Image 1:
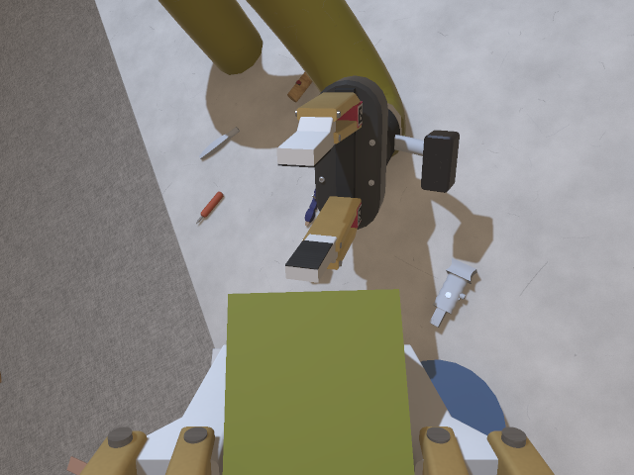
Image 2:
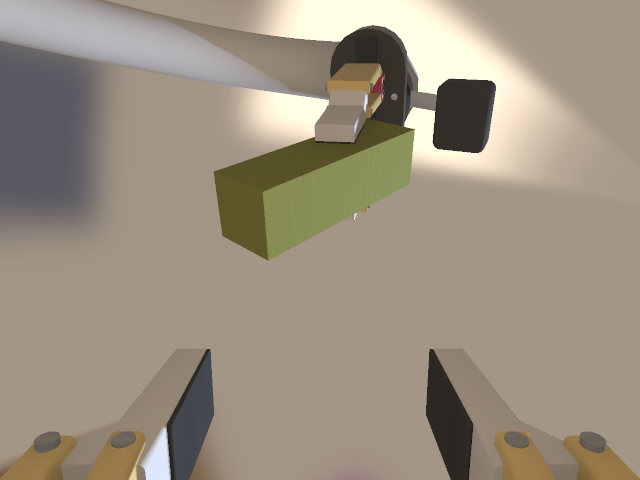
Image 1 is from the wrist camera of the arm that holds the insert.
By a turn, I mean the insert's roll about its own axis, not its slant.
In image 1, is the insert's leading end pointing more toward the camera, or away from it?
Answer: Away

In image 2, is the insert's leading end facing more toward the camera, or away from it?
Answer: Toward

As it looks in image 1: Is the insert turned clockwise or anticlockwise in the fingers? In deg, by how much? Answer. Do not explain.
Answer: 1.6 degrees anticlockwise
